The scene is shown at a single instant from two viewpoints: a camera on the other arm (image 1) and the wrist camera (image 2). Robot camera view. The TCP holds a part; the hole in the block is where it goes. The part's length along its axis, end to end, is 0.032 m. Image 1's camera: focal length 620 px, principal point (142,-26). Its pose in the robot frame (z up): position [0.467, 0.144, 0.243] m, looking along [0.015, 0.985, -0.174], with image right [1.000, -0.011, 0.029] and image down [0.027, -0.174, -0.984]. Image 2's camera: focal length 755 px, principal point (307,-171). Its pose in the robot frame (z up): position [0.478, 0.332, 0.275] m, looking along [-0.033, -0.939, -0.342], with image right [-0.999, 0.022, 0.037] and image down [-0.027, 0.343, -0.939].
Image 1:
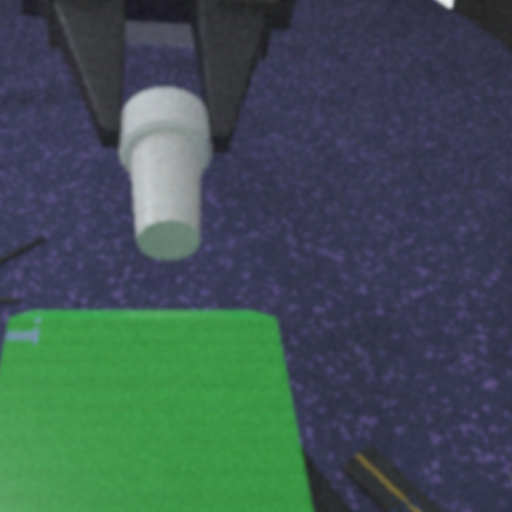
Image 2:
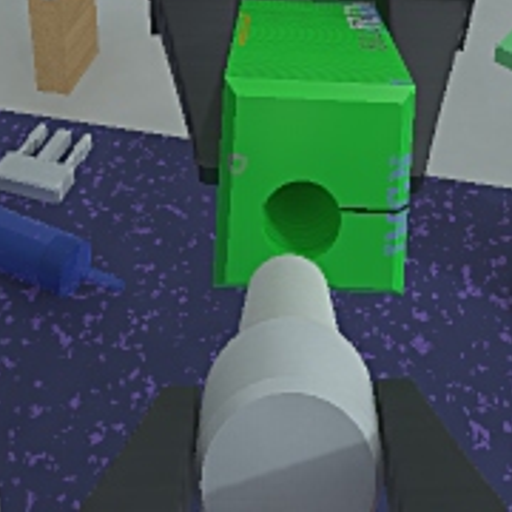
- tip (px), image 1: (168,240)
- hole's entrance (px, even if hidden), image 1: (156,397)
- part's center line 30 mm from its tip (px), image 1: (164,125)
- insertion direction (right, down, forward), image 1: [0.00, 0.50, -0.87]
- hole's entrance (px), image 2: (301,220)
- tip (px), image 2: (287,295)
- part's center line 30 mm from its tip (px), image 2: (288,462)
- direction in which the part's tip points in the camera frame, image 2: [-0.03, 0.02, 1.00]
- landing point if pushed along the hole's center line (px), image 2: (286,206)
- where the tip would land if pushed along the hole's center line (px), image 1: (174,388)
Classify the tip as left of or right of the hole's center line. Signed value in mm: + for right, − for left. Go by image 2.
-2.5
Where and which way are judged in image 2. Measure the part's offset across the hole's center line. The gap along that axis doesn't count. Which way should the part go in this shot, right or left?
It should go right.
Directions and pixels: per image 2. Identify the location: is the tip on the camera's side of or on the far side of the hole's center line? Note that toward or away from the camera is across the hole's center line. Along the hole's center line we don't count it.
camera's side
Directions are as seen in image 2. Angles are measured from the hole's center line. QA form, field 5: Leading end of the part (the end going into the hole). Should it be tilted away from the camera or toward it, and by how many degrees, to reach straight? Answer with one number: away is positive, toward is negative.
-2°
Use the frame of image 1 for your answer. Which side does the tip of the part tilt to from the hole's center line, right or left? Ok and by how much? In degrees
0°
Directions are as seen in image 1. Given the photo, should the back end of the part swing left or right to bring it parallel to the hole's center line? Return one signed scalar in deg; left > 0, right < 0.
0
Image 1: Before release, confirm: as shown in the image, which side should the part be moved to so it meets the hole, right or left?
Left
